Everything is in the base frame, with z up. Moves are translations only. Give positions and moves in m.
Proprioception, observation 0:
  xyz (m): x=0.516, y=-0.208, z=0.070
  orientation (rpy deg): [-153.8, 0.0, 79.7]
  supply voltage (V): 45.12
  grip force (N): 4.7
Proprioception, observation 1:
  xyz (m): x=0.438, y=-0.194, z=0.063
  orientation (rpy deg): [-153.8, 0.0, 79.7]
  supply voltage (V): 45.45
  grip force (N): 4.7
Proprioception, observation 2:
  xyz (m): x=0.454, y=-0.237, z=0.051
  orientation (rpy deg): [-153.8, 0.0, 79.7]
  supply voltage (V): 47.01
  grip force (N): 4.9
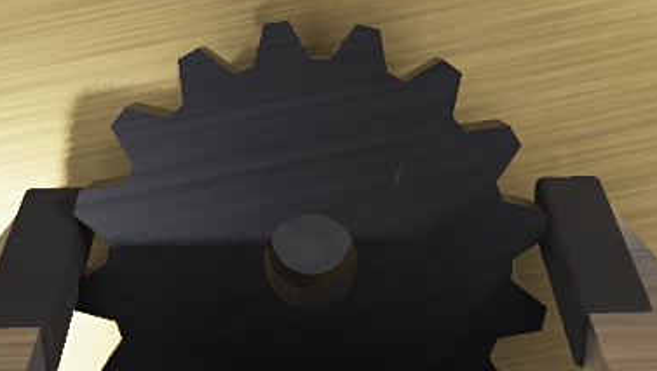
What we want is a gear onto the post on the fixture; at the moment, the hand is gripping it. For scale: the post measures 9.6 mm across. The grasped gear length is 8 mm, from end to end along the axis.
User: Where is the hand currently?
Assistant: x=0.454, y=-0.237, z=0.051

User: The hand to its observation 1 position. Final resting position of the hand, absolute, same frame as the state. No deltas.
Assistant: x=0.438, y=-0.194, z=0.063
